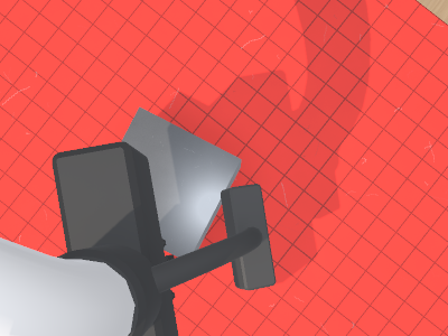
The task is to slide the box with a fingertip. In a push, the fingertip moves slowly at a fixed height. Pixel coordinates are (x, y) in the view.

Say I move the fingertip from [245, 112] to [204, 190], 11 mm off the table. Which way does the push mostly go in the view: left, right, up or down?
down

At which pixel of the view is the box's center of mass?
[168, 186]

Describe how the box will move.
It slides, and turns clockwise by about 35° (seen from above).
